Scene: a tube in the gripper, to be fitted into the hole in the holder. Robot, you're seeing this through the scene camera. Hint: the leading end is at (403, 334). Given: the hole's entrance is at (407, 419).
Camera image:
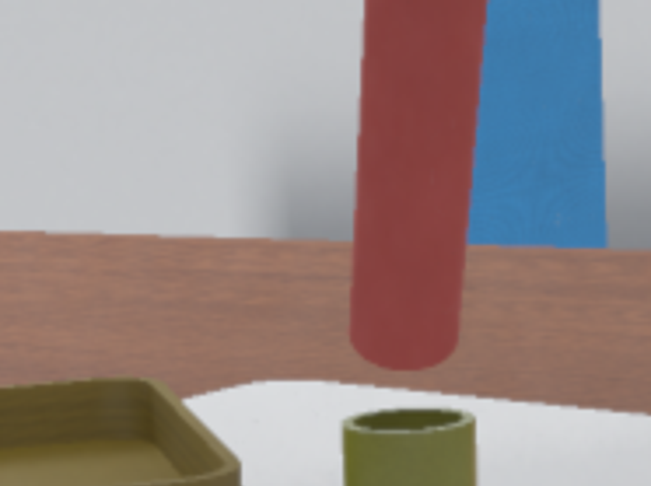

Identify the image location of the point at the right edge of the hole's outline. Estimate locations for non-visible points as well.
(463, 417)
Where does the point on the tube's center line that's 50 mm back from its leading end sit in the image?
(423, 39)
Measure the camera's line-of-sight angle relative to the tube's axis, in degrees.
48.4 degrees
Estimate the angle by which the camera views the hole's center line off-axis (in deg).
79.0 degrees
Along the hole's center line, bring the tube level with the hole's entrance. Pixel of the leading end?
(407, 424)
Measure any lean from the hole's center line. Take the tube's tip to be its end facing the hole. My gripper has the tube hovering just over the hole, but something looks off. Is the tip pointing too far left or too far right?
Too far left.
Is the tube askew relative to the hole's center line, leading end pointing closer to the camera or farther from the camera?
Farther
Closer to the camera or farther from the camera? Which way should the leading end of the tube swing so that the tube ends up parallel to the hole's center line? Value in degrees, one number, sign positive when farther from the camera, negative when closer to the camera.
-32.6
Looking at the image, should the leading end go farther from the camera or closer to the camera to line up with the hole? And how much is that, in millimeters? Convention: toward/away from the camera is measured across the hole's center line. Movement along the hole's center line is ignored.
Unclear from this view: probably between 3.0 mm closer and 8.0 mm farther. I'd look again from closer, or from another side.
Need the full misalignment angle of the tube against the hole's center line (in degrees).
32.9 degrees
